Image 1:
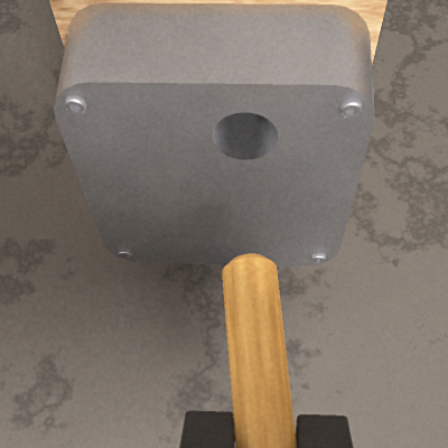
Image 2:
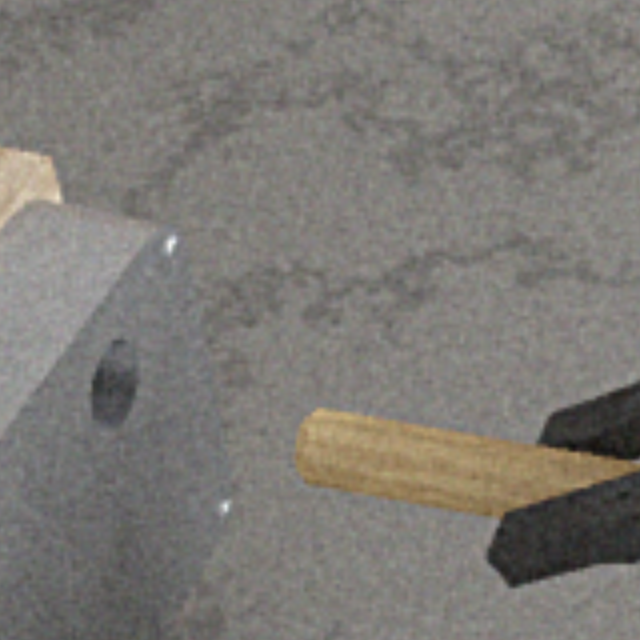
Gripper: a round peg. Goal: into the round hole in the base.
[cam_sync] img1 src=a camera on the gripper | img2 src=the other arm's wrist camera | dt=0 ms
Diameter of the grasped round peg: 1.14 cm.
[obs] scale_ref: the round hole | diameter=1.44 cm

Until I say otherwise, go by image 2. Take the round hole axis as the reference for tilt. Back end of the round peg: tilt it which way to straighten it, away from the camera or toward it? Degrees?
Toward the camera, 6°
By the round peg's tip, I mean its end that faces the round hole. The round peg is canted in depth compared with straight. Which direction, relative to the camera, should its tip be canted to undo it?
Away from the camera
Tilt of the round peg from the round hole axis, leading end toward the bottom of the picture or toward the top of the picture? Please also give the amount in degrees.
Down, 3 degrees
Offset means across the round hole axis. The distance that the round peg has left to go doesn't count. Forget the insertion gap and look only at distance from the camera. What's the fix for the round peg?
Move it toward the camera.
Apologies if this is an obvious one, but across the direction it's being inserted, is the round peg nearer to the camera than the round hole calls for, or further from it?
further
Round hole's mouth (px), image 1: (245, 137)
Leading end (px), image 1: (248, 263)
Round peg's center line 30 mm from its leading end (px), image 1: (261, 400)
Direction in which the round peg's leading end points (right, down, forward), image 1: [-0.07, -0.95, 0.32]
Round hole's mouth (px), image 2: (115, 387)
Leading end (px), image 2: (302, 444)
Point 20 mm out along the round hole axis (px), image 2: (238, 415)
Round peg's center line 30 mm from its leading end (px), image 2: (502, 479)
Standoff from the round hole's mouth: 28.9 mm
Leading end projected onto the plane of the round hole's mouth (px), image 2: (125, 403)
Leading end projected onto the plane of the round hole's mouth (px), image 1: (252, 152)
